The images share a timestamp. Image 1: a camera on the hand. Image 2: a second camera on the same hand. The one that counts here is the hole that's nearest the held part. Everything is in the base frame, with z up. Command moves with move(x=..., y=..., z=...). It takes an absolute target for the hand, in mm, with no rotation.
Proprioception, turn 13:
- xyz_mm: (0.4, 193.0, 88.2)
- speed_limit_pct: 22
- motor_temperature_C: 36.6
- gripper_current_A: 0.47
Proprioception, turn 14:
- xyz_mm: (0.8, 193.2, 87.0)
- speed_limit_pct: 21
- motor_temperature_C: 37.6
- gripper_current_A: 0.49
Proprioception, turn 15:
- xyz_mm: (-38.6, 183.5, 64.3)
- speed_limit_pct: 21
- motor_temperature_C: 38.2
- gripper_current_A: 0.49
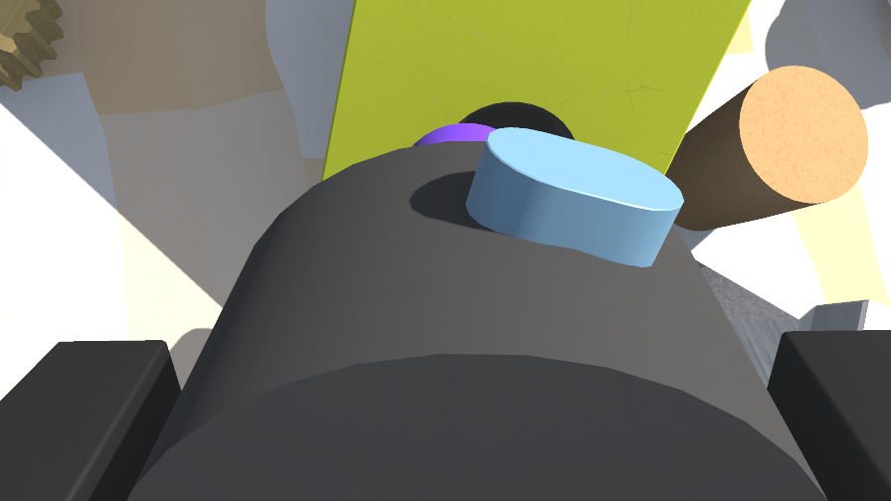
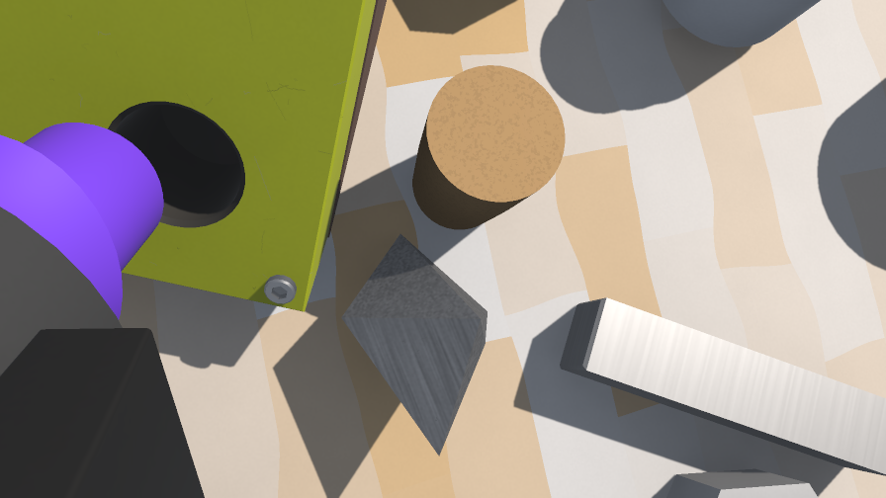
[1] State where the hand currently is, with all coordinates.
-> (-38.6, 183.5, 64.3)
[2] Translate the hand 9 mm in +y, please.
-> move(x=-38.6, y=192.5, z=64.3)
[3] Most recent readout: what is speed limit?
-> 21%
